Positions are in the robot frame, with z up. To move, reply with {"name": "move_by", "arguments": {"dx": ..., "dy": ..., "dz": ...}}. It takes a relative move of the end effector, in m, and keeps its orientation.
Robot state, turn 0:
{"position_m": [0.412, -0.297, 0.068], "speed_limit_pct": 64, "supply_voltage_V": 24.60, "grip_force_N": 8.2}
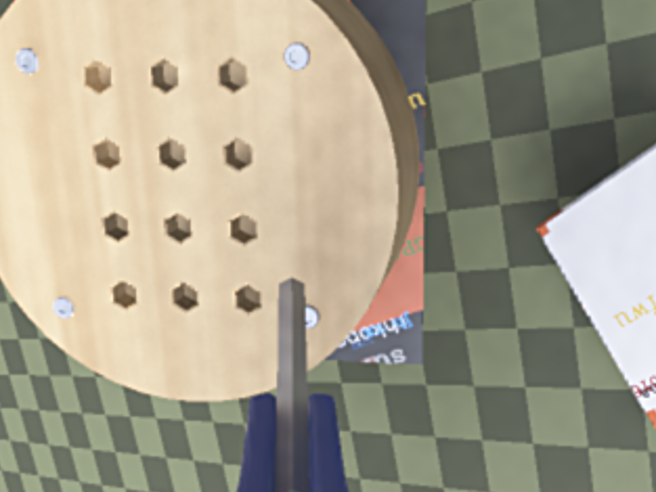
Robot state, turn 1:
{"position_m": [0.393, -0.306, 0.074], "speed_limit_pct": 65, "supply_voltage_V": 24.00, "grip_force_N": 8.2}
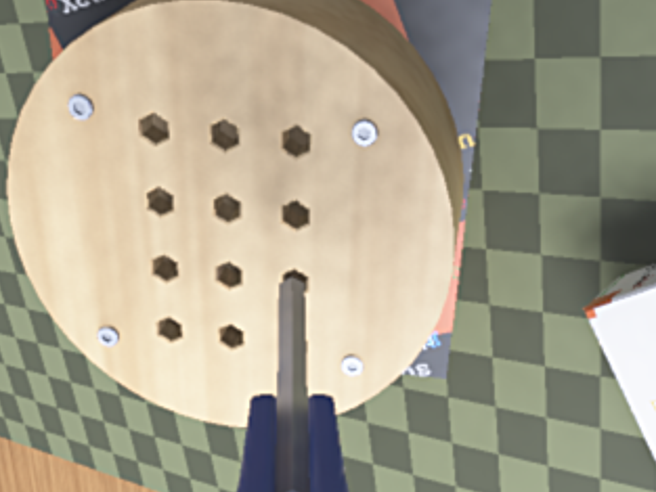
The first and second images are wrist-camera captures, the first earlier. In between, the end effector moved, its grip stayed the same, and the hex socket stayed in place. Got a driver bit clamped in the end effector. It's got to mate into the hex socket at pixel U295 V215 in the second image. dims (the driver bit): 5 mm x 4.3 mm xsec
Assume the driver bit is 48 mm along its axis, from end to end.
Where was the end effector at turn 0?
[0.412, -0.297, 0.068]
